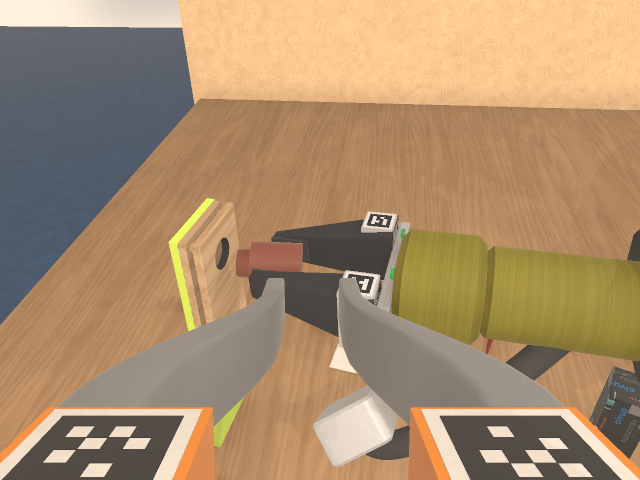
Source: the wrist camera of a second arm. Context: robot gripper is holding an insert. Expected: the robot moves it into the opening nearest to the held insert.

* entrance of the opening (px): (222, 253)
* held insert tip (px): (238, 262)
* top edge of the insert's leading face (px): (238, 249)
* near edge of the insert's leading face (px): (235, 262)
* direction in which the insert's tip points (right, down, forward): [-1.00, -0.04, 0.03]
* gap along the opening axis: 8.3 mm
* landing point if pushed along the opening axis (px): (224, 260)
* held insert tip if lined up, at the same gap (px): (236, 255)
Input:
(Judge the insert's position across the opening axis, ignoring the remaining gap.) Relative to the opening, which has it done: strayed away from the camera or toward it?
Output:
away
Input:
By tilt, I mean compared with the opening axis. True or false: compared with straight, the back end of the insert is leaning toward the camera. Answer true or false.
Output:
false
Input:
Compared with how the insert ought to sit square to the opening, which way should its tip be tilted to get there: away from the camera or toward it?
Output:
Away from the camera
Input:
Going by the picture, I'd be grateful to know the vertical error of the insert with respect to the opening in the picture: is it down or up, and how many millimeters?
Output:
Down, 3.6 mm
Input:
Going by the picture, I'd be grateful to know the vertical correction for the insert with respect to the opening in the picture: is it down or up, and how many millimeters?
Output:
Up, 3.6 mm
